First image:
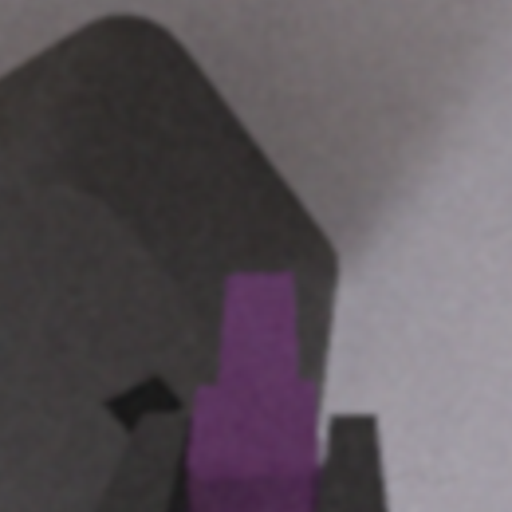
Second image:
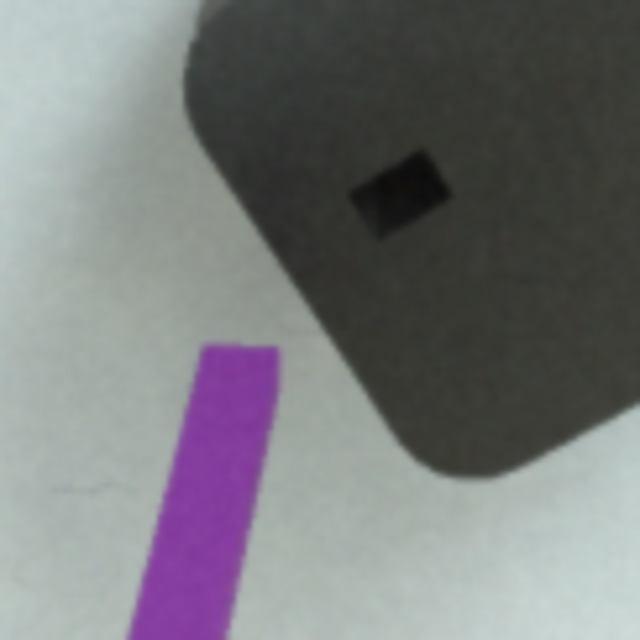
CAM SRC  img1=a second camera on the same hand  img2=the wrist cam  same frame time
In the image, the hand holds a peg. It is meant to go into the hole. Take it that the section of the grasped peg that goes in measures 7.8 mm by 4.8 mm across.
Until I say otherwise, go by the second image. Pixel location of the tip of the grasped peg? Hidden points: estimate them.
x=242, y=363
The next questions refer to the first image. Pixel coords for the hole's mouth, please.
x=144, y=405
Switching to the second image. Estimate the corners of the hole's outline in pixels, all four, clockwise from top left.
x=346, y=193, x=424, y=146, x=455, y=197, x=377, y=243
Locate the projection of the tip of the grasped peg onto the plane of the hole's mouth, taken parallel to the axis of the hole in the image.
x=243, y=358
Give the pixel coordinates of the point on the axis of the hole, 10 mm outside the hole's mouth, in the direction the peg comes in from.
x=402, y=231
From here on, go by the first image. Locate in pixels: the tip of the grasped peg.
x=261, y=293
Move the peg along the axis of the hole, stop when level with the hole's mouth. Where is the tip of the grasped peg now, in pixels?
x=262, y=287
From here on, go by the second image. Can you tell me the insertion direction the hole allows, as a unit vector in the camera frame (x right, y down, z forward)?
[0.00, -0.55, 0.83]
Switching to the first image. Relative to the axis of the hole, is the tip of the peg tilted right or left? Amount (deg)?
2.1° left
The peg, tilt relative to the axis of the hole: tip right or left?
left
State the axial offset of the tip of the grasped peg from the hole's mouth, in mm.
1.2
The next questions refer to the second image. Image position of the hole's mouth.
x=400, y=195
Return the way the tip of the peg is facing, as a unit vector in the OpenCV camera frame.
[0.11, -0.75, 0.66]
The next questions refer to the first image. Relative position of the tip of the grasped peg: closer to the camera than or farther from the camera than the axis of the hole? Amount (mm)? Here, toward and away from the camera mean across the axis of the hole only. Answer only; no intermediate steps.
20.9 mm closer
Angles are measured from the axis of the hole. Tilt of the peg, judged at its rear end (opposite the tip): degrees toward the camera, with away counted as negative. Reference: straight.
16.3°
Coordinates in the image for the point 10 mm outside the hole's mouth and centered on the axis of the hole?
x=131, y=452
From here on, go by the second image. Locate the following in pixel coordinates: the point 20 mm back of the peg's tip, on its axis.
x=211, y=496
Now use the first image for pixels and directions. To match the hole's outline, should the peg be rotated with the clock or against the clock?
against
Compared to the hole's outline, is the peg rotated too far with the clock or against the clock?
with
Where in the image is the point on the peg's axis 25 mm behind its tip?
x=260, y=356
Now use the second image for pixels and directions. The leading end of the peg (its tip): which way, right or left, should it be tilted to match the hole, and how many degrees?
Left, 5.7°
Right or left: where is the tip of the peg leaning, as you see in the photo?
right
